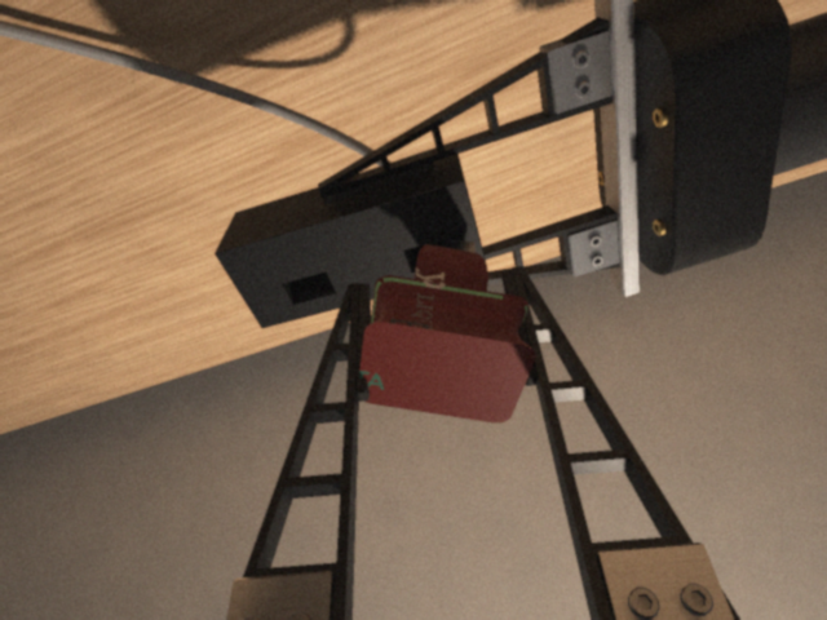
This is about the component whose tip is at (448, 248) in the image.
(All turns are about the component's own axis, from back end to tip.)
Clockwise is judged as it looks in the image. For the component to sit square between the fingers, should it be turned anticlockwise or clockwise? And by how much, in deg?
14° anticlockwise
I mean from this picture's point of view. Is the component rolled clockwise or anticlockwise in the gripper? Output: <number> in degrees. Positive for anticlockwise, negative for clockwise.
-14
